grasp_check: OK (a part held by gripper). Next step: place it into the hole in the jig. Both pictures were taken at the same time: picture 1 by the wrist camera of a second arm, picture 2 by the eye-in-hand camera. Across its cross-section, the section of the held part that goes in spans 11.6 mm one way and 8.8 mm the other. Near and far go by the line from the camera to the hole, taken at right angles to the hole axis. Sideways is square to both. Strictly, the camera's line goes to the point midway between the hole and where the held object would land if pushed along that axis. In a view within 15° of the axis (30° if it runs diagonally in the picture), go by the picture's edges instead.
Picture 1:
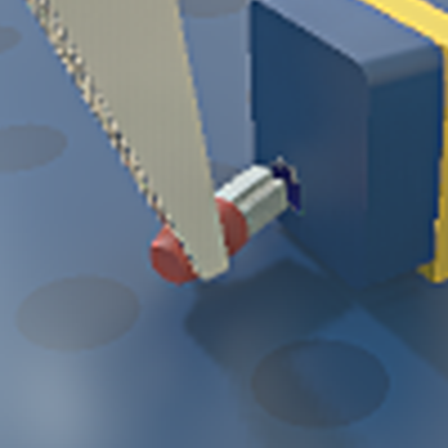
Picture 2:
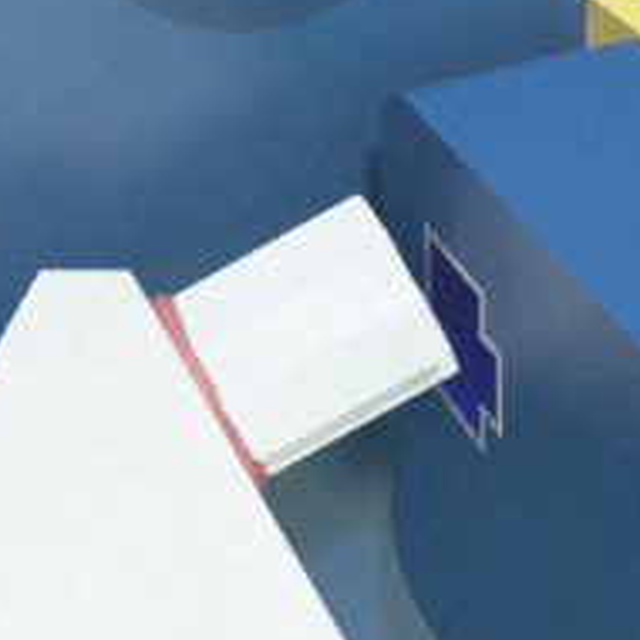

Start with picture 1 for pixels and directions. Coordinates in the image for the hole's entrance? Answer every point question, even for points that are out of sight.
(285, 187)
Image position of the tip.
(267, 188)
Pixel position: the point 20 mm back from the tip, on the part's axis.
(210, 231)
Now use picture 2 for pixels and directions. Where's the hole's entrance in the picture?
(454, 337)
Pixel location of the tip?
(409, 280)
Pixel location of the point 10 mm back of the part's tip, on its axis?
(282, 351)
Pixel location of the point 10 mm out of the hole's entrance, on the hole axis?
(320, 375)
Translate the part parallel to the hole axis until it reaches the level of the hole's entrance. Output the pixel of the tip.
(442, 271)
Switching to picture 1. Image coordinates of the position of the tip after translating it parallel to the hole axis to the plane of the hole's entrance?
(276, 185)
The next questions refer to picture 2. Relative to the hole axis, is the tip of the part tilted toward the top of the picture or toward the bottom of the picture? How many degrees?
13 deg up
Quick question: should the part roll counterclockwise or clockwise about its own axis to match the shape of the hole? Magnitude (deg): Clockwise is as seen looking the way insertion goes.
6 deg clockwise
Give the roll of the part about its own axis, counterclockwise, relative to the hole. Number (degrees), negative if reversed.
6
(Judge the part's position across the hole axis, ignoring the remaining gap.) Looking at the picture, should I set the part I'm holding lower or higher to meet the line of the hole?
lower
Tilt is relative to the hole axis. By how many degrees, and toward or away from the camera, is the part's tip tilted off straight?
18 degrees, toward the camera.
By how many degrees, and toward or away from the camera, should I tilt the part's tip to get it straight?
18 degrees, away from the camera.
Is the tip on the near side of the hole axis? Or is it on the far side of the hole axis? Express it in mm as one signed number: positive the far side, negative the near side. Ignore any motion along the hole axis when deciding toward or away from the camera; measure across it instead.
-2
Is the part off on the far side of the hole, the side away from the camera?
No
